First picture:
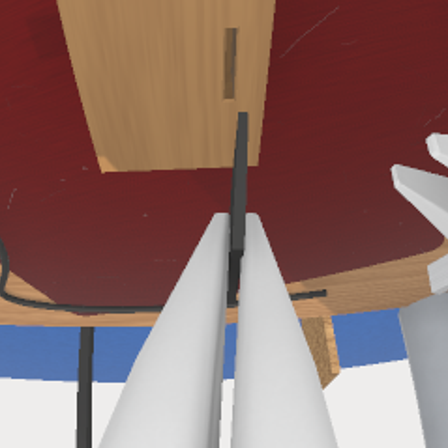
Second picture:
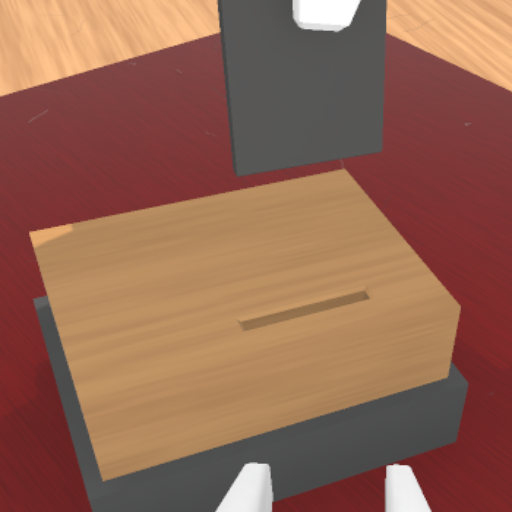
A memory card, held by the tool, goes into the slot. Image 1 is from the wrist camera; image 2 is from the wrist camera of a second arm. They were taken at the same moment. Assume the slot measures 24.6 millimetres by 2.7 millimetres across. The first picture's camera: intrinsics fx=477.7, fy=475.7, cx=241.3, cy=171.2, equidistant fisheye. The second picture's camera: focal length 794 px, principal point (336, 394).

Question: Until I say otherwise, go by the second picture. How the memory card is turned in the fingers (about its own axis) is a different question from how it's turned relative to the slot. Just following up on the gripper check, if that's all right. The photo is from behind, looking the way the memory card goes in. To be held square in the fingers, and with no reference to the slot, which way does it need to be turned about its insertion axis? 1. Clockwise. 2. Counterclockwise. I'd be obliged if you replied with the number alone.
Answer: 2

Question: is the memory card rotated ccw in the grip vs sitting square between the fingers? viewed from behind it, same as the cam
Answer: no

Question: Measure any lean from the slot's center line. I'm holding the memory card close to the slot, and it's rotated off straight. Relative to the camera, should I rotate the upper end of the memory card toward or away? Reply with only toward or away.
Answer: toward

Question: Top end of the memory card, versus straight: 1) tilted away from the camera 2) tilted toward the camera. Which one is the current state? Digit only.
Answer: 1

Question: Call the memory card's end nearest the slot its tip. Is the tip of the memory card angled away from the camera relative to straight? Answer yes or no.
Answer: no

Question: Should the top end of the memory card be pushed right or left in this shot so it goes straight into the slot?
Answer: Right.

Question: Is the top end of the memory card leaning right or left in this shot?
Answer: Left.

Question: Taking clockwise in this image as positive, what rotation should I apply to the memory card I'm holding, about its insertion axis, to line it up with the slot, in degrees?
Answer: -1.9°
